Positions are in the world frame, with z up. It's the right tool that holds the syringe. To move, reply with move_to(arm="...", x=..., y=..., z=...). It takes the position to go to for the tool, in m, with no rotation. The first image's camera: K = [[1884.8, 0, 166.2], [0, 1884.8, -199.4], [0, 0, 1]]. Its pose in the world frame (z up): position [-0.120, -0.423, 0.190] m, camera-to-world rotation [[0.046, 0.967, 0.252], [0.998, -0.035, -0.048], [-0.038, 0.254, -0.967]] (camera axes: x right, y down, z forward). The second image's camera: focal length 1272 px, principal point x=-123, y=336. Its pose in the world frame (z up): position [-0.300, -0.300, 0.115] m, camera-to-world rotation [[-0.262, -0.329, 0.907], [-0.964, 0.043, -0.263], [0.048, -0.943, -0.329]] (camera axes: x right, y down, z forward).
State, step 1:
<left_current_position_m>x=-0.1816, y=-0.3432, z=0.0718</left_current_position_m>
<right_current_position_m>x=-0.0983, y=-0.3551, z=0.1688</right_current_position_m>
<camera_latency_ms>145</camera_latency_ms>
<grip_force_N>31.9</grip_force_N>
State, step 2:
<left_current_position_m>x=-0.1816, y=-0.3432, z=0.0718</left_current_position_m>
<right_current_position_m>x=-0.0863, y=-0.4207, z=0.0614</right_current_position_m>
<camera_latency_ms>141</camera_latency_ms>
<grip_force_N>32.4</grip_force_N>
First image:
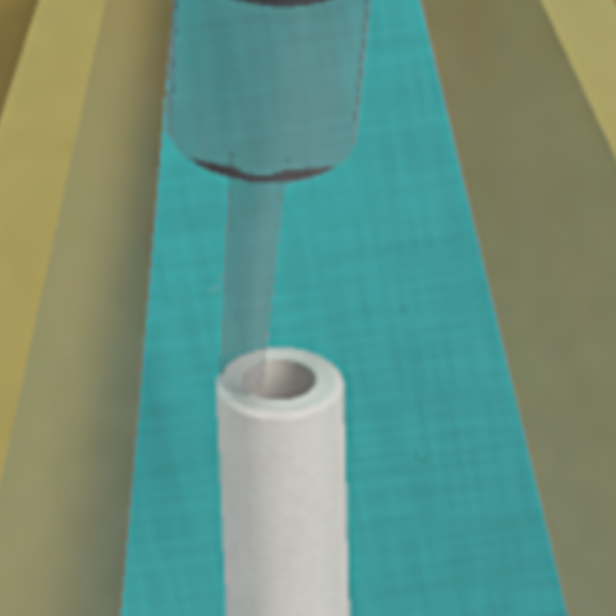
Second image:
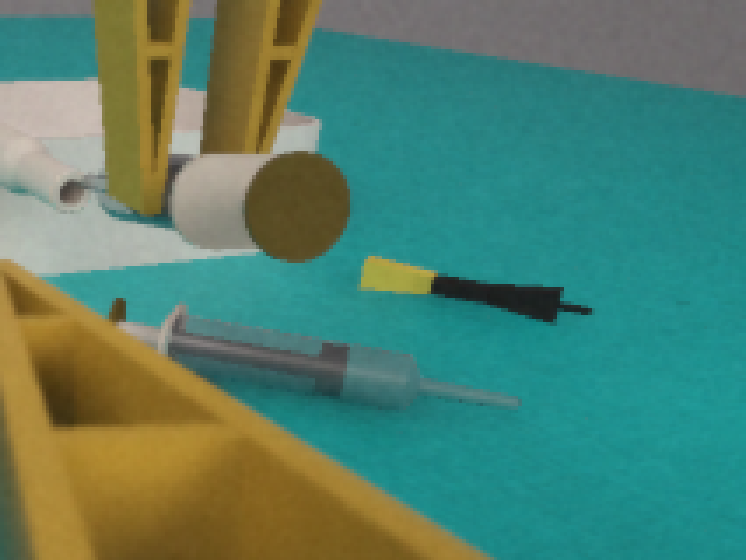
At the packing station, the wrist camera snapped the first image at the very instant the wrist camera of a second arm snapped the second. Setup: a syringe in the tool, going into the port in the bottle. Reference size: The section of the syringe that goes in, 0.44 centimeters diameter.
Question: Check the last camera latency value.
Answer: 141 ms
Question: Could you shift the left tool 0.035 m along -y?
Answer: move_to(arm="left", x=-0.1816, y=-0.3782, z=0.0718)
